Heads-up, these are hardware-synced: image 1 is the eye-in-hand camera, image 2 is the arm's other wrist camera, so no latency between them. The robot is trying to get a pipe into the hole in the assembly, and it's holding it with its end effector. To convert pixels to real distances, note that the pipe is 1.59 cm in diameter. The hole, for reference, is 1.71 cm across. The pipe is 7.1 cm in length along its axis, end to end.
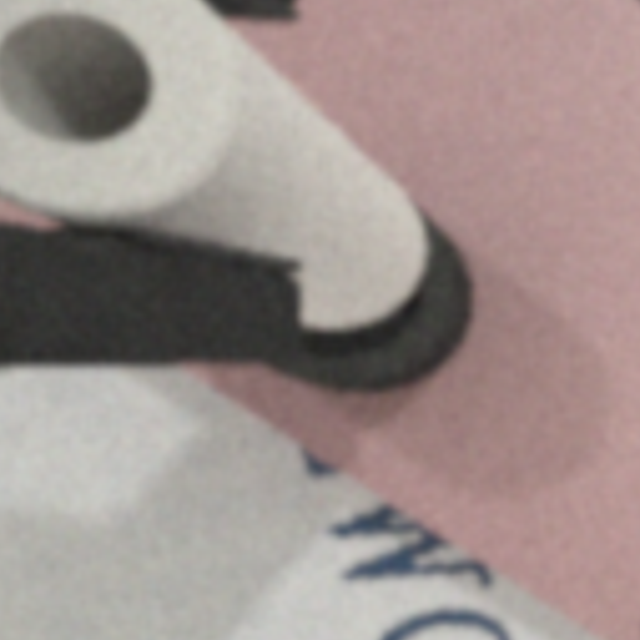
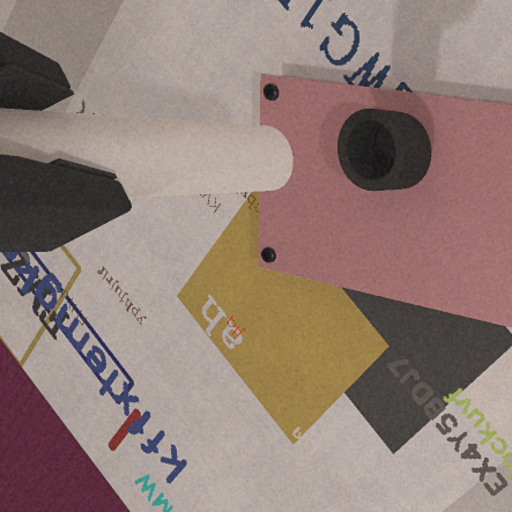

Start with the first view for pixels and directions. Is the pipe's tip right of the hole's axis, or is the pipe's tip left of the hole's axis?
right

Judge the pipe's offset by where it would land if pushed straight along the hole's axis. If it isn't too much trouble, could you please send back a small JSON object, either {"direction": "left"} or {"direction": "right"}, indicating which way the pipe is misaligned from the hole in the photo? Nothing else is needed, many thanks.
{"direction": "right"}
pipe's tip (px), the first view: (326, 242)
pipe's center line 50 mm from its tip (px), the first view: (178, 145)
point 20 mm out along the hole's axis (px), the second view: (324, 149)
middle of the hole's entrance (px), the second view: (369, 150)
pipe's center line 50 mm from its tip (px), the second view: (63, 157)

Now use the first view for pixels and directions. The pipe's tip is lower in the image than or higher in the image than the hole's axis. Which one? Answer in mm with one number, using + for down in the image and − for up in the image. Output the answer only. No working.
0.2
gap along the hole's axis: 35.4 mm
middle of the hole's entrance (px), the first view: (333, 279)
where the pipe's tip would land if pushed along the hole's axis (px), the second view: (356, 159)
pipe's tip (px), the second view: (267, 158)
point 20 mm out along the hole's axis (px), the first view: (293, 256)
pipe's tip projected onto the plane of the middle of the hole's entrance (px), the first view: (391, 283)

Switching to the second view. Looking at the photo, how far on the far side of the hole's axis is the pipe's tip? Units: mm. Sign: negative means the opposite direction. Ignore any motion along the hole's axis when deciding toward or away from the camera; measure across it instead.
4.8

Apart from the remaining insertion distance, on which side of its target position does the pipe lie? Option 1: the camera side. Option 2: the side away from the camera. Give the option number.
2
